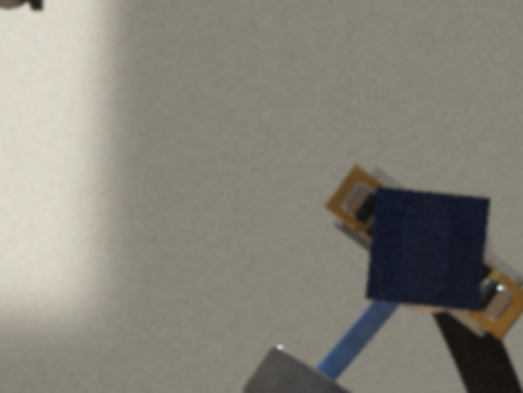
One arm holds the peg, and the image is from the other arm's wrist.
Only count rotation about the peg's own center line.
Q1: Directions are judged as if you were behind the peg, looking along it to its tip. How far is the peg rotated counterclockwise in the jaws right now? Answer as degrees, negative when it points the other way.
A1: -31

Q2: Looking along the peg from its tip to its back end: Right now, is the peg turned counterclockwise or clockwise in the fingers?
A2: Counterclockwise

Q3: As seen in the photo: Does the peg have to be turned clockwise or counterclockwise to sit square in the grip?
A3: Clockwise

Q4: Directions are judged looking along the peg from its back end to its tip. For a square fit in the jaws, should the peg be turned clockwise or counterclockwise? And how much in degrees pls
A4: Counterclockwise, 31°
